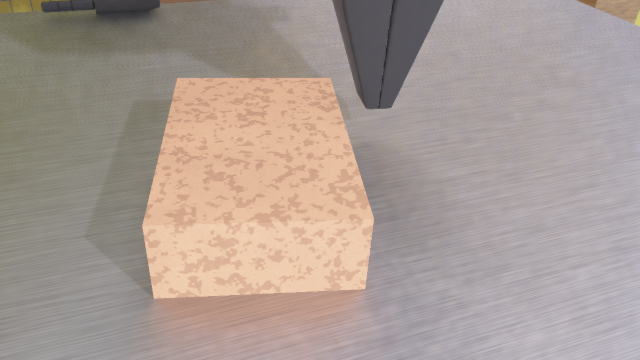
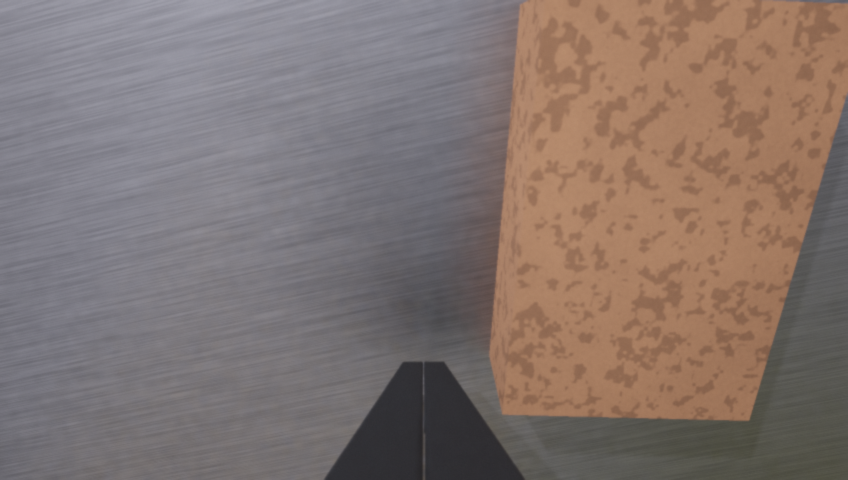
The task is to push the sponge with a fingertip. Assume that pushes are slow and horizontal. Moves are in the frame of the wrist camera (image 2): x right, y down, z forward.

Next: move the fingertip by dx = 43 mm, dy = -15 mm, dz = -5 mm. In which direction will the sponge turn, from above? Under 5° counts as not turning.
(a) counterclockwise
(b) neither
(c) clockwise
a
